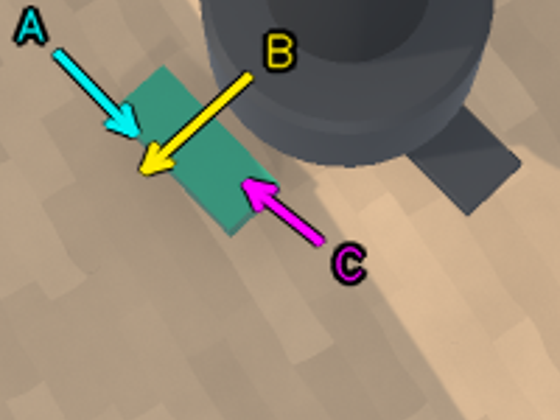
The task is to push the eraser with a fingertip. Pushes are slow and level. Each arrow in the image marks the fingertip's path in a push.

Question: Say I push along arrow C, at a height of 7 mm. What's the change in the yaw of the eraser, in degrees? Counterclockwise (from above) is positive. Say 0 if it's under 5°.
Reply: 0
